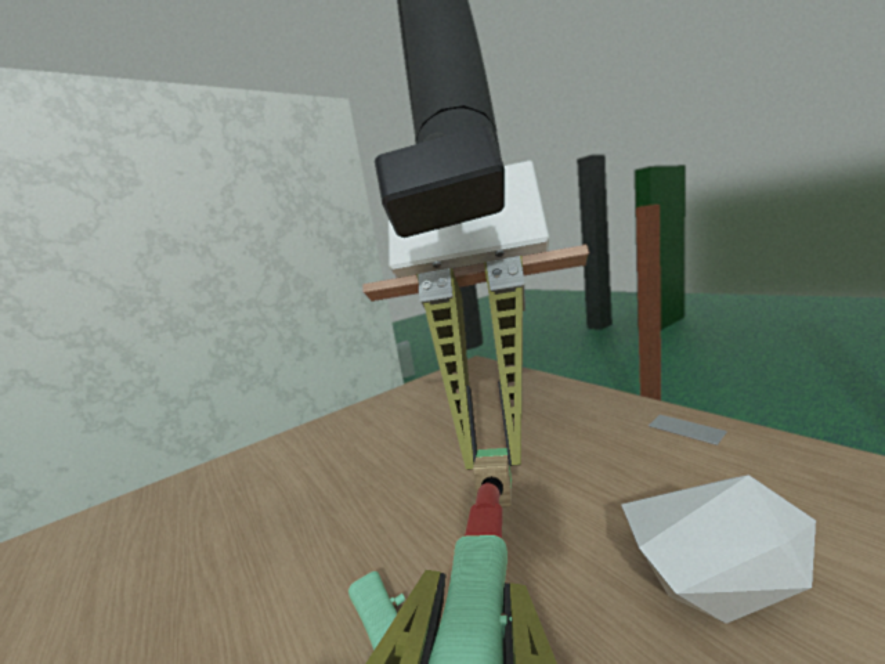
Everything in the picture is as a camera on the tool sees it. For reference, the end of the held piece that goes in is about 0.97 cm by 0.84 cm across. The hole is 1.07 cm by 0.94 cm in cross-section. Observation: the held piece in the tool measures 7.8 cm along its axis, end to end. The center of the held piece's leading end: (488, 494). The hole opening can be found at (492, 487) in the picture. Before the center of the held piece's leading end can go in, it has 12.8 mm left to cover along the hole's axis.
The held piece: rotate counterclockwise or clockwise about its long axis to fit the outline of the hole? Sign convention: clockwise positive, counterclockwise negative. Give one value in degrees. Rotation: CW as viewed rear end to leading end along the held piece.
0

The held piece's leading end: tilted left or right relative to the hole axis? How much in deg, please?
Left, 1°

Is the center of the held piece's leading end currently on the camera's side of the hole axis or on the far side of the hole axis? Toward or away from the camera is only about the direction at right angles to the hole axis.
Camera's side

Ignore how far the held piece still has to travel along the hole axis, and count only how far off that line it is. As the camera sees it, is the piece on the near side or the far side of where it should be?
the near side

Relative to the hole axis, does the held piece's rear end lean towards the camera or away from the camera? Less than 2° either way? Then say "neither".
neither

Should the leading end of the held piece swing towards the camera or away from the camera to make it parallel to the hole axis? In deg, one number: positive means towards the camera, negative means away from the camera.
-1

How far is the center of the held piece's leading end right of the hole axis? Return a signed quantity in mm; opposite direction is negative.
-1.1

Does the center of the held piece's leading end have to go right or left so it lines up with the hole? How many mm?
Right, 1.1 mm

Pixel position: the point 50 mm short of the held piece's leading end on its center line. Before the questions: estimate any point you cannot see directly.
(476, 588)

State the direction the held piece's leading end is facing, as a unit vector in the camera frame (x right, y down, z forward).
[0.15, -0.04, 0.99]

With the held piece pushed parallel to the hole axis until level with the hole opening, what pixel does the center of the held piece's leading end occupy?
(490, 480)

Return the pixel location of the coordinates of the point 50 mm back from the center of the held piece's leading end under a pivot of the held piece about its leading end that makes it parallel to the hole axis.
(475, 583)
